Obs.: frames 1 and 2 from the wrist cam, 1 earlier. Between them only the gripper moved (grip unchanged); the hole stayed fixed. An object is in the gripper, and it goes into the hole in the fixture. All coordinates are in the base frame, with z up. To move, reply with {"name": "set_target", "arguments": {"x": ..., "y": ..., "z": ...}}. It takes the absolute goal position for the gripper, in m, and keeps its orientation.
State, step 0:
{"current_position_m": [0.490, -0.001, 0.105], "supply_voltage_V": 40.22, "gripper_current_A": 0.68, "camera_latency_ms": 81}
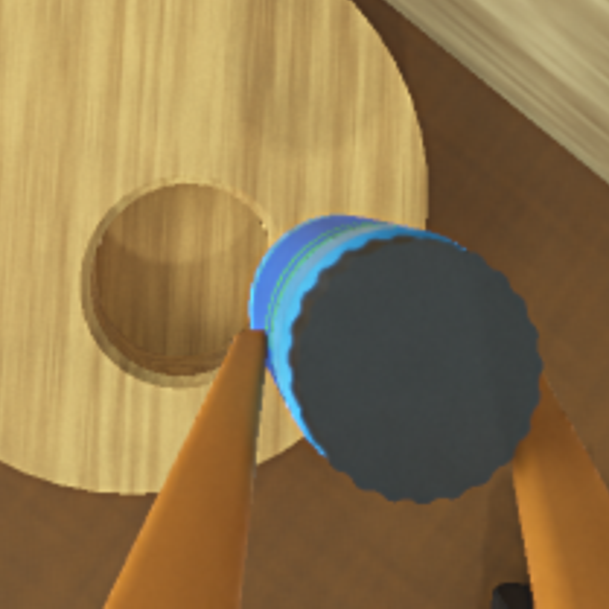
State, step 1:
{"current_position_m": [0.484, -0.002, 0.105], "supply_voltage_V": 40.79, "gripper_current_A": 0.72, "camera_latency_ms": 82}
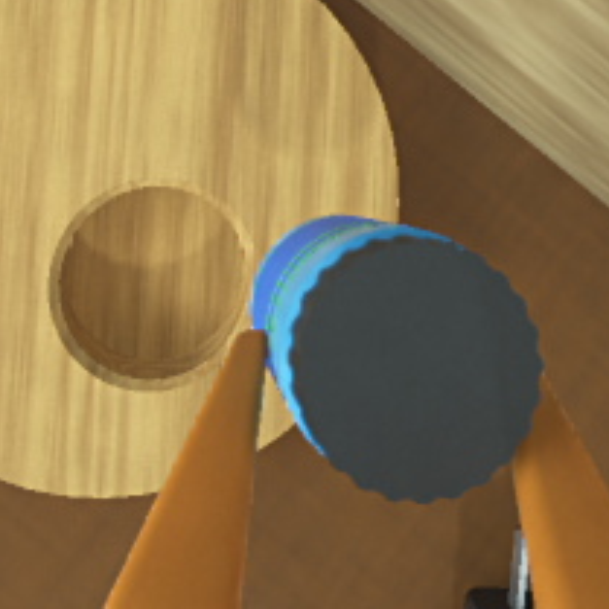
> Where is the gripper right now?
[0.484, -0.002, 0.105]
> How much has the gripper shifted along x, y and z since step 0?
[-0.006, -0.001, 0.000]
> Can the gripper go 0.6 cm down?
{"name": "set_target", "arguments": {"x": 0.484, "y": -0.002, "z": 0.099}}
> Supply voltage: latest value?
40.79 V
